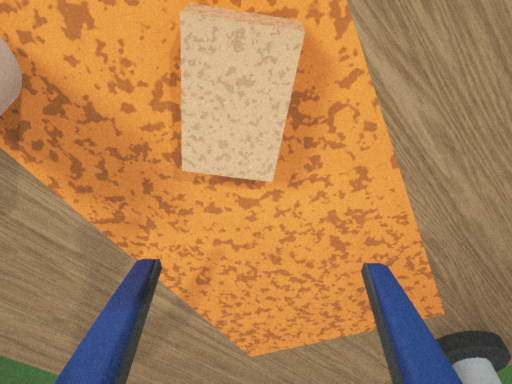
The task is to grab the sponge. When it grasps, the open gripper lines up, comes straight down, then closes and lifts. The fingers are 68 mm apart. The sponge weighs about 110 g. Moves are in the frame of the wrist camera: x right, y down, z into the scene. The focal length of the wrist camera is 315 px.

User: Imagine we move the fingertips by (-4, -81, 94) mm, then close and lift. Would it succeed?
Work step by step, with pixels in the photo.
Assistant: Open fingertips: (199, 102) and (306, 103)
Their height above the table: -2 mm
Way in: a finger hits the sponge at (189, 118).
Answer: No
